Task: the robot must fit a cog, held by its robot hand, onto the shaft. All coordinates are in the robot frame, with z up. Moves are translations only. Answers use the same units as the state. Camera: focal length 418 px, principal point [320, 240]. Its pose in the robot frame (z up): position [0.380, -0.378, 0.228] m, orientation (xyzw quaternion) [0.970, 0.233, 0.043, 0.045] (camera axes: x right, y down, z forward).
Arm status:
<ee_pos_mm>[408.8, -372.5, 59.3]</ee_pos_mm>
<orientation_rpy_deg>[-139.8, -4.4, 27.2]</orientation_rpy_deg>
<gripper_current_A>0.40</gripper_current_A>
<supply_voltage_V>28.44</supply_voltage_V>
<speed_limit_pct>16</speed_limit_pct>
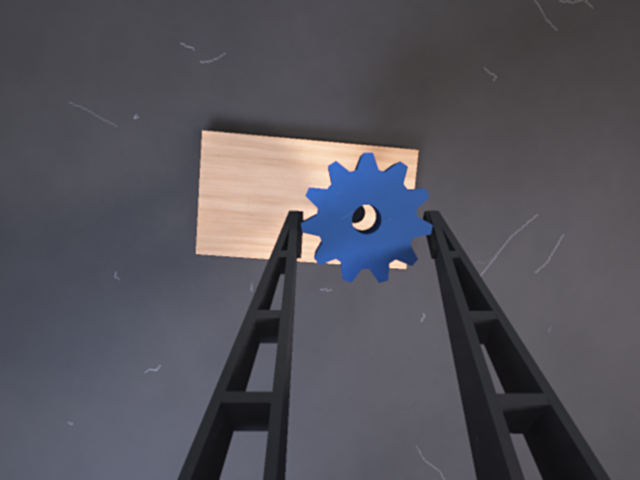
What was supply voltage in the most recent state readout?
28.44 V
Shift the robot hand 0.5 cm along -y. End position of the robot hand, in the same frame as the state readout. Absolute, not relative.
[408.8, -377.5, 59.3]
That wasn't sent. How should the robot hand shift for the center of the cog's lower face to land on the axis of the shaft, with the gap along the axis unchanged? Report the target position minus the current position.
[-2.9, 0.1, 0.0]
